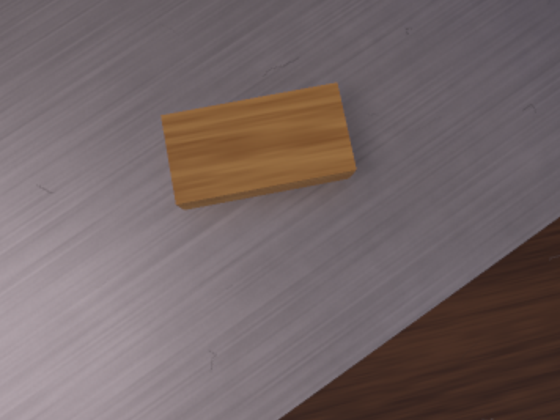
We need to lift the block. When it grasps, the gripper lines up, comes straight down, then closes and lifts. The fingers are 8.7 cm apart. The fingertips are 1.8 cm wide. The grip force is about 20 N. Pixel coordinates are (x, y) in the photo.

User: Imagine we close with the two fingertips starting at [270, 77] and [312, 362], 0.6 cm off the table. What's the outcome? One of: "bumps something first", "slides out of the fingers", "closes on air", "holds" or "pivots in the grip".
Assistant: holds
